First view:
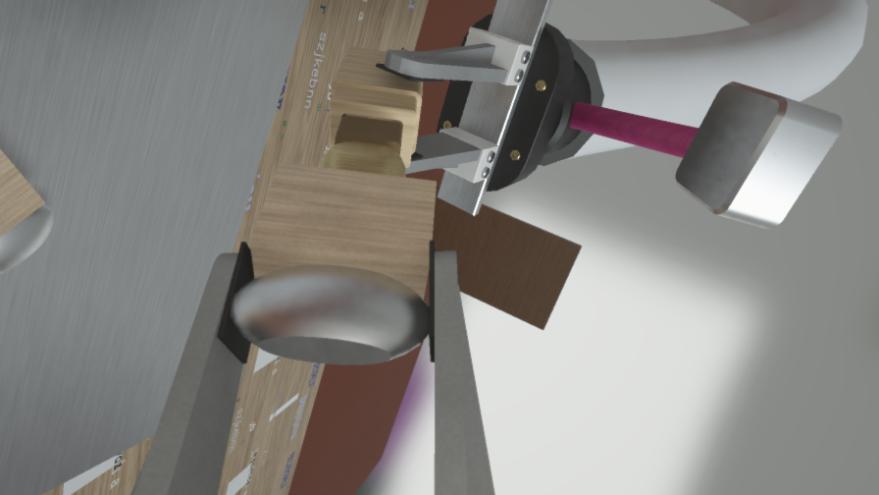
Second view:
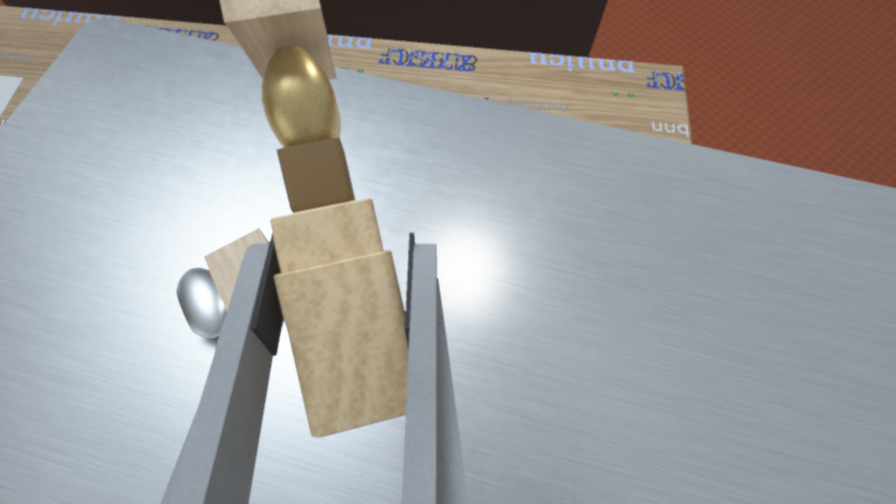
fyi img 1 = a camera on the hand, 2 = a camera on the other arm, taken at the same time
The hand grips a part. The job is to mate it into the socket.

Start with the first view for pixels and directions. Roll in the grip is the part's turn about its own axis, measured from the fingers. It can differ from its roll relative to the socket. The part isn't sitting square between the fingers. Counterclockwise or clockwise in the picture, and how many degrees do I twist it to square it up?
Counterclockwise, 9°
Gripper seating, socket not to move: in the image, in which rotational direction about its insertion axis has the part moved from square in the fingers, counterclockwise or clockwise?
Clockwise
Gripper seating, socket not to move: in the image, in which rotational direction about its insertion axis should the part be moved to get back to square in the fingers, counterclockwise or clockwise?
Counterclockwise
